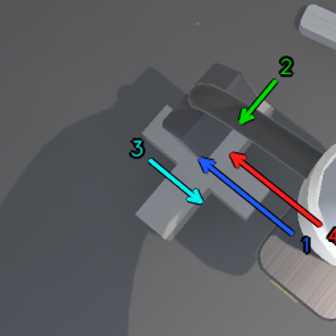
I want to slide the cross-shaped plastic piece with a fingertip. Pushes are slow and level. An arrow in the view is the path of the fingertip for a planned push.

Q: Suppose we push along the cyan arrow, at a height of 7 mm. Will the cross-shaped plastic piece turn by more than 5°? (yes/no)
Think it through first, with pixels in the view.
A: The push goes from (150, 160) to (200, 201).
In the view, it goes mostly right.
The center of mass is at (207, 164).
The push's line passes below the center of mass.
Pushing right, below the center of mass, turns it counterclockwise.
Answer: yes
